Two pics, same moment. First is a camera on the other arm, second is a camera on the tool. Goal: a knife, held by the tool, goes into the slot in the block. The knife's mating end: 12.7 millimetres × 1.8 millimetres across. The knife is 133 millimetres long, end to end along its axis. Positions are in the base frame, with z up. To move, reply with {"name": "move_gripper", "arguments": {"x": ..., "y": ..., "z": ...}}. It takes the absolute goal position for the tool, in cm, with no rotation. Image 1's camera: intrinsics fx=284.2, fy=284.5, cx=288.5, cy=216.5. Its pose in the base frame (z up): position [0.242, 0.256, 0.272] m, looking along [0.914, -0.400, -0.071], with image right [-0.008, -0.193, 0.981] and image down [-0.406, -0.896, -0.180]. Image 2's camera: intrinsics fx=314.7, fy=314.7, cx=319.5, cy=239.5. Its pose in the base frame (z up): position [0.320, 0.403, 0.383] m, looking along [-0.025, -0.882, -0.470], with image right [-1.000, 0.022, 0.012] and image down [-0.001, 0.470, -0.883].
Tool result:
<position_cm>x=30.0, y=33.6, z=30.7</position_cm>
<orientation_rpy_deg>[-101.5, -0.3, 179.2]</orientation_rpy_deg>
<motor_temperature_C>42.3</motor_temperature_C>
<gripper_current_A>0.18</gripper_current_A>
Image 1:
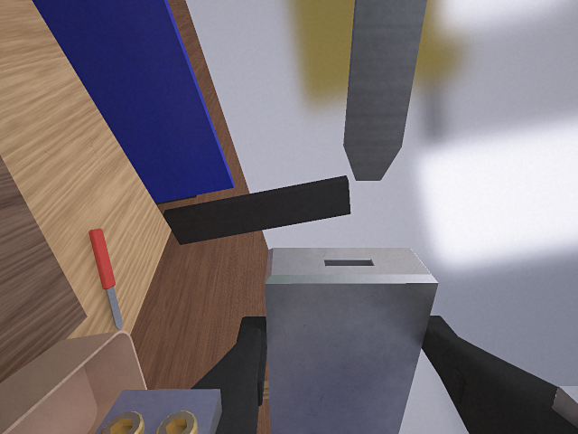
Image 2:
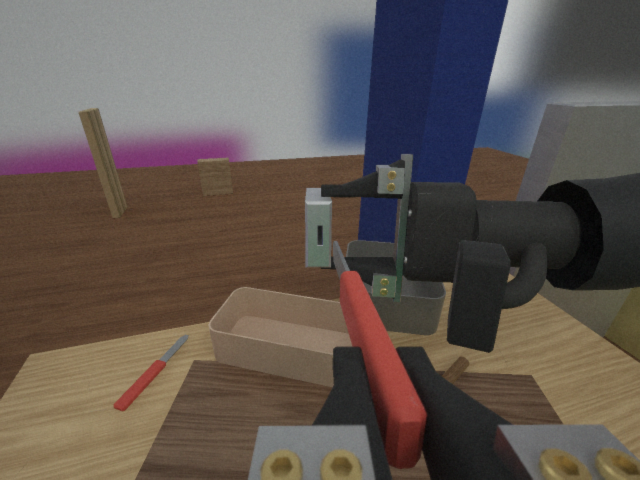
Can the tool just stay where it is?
{"name": "move_gripper", "arguments": {"x": 30.0, "y": 33.6, "z": 30.7}}
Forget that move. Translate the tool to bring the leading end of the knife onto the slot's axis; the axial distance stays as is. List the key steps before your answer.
Now at x=30.0, y=33.6, z=30.7
Move by x=0.8, y=0.0, z=-0.1
x: 30.0 + 0.8 = 30.8
y: 33.6 + 0.0 = 33.6
z: 30.7 - 0.1 = 30.6
=> {"name": "move_gripper", "arguments": {"x": 30.8, "y": 33.6, "z": 30.6}}
